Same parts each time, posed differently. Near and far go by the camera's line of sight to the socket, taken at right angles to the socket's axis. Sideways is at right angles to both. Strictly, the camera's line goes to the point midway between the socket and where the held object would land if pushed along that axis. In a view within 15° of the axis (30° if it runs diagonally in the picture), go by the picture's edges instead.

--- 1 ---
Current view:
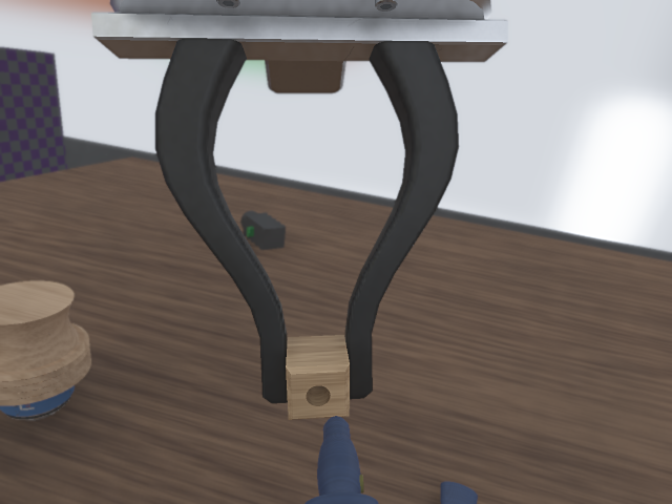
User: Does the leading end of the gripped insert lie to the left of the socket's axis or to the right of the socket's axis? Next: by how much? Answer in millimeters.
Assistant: 3.7 mm right

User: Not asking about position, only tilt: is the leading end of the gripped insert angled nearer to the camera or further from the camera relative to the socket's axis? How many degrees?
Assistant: 0°

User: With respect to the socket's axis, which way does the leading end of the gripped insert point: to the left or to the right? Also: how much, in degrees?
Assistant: 2° right

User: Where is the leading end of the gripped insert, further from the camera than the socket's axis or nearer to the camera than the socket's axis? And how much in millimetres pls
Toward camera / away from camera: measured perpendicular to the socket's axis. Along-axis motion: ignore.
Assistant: 0.5 mm nearer

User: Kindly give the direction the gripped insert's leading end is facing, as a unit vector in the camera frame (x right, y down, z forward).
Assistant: [-0.05, -0.34, 0.94]

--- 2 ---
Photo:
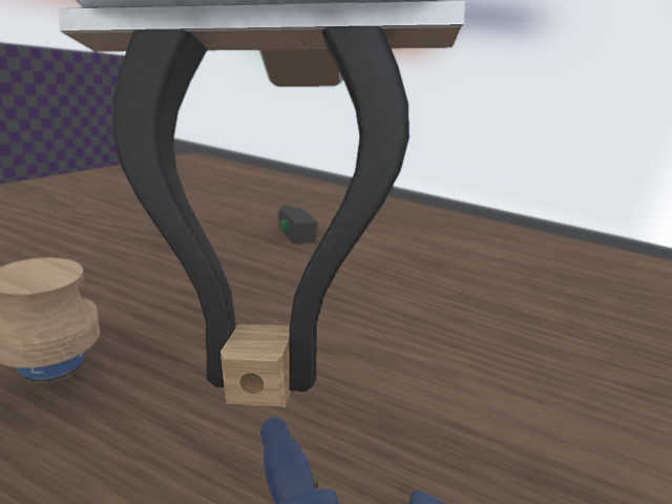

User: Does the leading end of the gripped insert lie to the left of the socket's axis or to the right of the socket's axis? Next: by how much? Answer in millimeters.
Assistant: 8.0 mm right

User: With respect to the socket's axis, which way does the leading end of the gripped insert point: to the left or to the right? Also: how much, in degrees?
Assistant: 26° left

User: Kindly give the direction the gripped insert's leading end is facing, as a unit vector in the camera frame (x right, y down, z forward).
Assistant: [-0.37, -0.35, 0.86]

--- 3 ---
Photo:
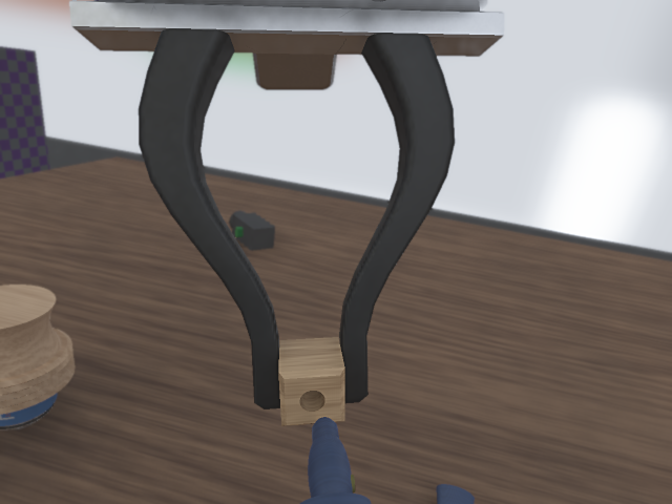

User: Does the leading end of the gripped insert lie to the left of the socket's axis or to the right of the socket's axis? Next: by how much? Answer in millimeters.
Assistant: 2.2 mm right

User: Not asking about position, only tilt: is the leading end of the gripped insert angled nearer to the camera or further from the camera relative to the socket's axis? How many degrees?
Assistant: 0°

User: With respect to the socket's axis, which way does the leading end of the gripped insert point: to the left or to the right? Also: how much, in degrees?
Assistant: 0°

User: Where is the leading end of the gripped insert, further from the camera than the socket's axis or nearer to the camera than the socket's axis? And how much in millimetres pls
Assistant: 0.8 mm further

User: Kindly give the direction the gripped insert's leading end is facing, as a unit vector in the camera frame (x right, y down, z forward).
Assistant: [-0.11, -0.33, 0.94]

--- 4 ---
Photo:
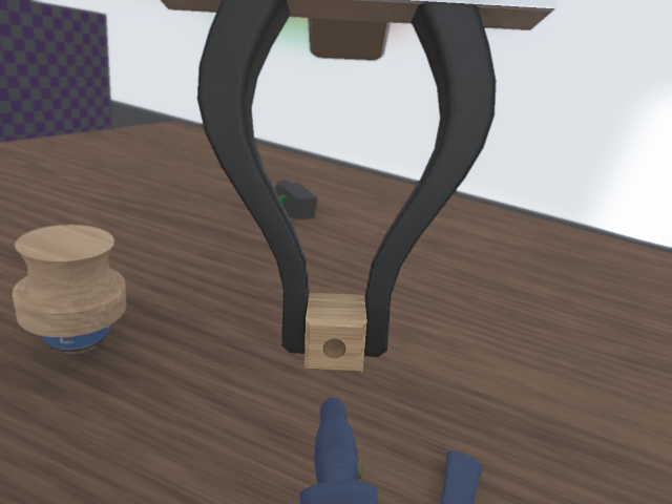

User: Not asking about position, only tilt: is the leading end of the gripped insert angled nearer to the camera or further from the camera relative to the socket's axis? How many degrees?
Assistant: 3° nearer

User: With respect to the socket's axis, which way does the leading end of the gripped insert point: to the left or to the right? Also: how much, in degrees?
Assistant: 4° left

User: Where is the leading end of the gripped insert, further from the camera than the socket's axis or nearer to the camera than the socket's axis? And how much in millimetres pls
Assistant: 1.8 mm further

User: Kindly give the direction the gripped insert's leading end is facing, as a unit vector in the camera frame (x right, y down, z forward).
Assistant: [-0.07, -0.43, 0.90]

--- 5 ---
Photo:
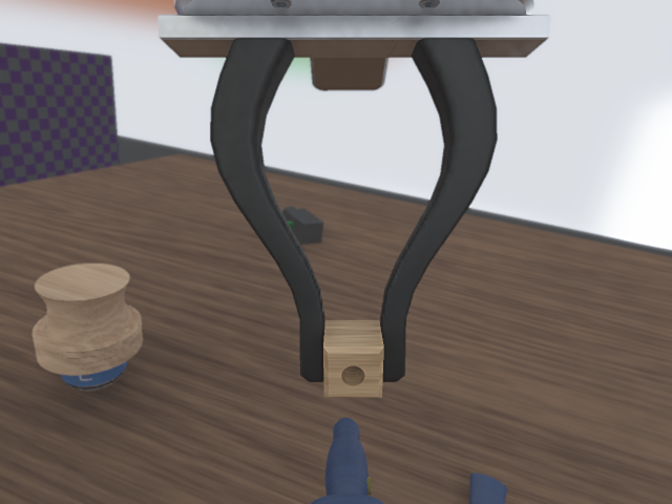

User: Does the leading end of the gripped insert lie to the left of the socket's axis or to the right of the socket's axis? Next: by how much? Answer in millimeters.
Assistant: 2.0 mm left

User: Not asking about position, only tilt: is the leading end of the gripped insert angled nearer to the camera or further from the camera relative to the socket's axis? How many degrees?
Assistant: 0°

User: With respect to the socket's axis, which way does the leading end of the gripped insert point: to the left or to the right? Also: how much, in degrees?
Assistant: 0°

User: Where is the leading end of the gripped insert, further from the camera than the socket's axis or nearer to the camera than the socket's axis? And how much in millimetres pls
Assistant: 1.1 mm further

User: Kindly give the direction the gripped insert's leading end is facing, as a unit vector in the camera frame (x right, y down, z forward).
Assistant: [0.00, -0.33, 0.94]

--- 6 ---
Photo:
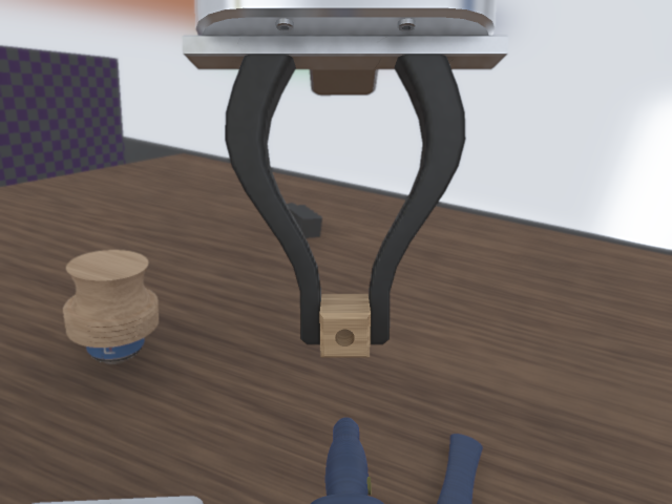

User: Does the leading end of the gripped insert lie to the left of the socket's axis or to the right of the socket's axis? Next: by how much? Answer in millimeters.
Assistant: 0.0 mm

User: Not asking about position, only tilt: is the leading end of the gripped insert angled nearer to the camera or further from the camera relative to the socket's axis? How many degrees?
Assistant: 0°

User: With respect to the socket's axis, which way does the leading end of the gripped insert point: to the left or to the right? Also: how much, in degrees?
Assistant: 0°

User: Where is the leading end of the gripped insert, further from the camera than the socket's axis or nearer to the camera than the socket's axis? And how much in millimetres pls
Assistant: 0.0 mm

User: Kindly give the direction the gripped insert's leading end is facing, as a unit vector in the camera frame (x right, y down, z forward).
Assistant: [0.00, -0.33, 0.94]

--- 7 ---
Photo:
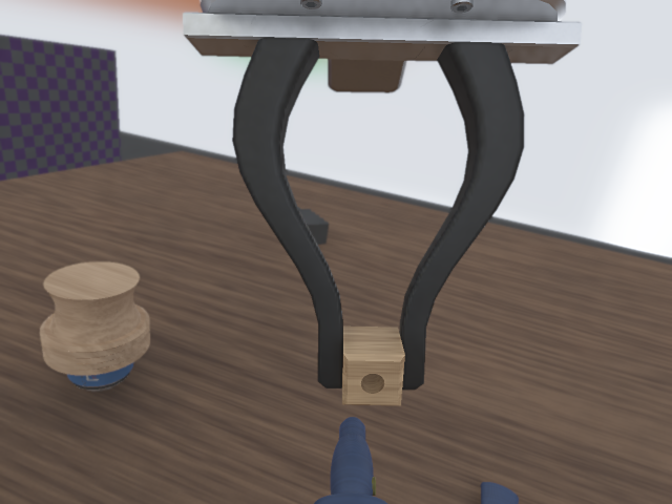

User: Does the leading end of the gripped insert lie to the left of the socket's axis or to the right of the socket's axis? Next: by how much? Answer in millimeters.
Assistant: 5.6 mm left

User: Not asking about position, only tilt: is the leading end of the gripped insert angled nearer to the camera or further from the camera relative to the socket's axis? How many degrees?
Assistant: 0°

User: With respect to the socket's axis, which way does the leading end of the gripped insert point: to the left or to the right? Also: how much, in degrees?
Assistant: 2° right

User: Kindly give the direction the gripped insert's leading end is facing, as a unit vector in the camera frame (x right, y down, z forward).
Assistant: [0.03, -0.34, 0.94]

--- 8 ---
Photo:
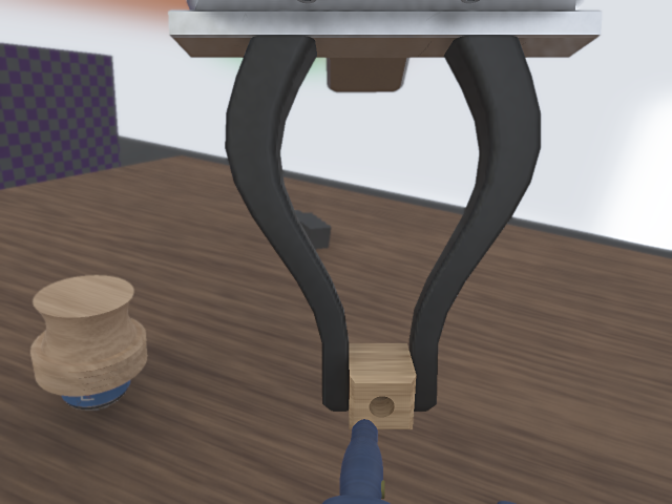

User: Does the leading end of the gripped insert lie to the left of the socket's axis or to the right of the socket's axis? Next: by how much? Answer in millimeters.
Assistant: 4.4 mm left

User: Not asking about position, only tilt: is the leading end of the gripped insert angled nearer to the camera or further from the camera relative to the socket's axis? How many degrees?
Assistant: 1° further

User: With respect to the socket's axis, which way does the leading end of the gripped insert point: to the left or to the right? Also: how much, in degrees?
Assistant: 6° right

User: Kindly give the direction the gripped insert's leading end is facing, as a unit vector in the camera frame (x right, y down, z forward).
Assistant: [0.10, -0.33, 0.94]
